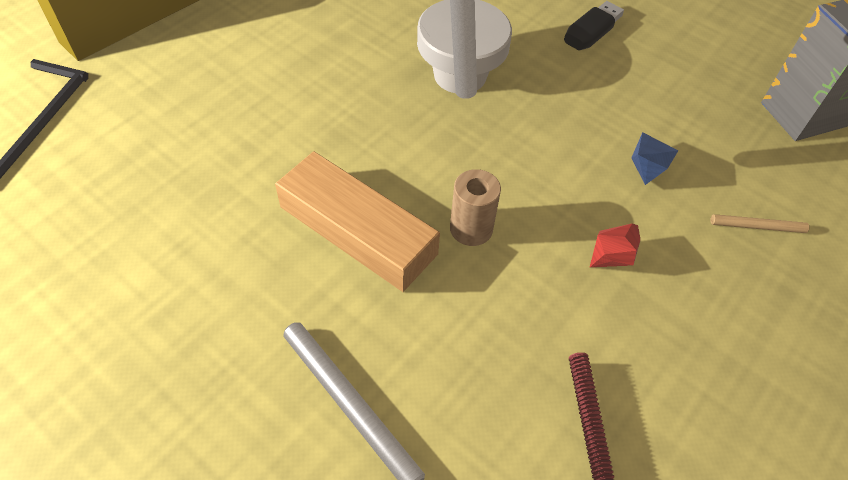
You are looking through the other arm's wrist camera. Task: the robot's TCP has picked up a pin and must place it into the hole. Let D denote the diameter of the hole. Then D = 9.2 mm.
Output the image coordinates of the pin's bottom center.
[466, 92]
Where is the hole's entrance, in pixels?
[477, 186]
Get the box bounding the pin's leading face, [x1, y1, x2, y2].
[458, 86, 474, 98]
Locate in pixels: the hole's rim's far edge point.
[478, 178]
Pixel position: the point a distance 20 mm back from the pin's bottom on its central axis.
[464, 53]
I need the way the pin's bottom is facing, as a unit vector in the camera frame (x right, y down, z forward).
[0.08, 0.56, 0.83]
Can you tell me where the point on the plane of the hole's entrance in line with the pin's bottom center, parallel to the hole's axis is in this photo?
[460, 142]
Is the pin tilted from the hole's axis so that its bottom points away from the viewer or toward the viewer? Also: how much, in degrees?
2° away
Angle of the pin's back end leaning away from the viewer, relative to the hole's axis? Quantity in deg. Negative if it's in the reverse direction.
-2
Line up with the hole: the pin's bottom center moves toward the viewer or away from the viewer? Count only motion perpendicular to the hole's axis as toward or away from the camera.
Toward
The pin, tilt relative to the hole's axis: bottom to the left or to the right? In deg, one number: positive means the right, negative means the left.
6
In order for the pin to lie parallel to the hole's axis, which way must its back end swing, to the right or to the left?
Right
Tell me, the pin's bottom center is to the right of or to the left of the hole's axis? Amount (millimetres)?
9.4 mm left
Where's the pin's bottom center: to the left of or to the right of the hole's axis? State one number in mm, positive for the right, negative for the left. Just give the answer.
-9.4
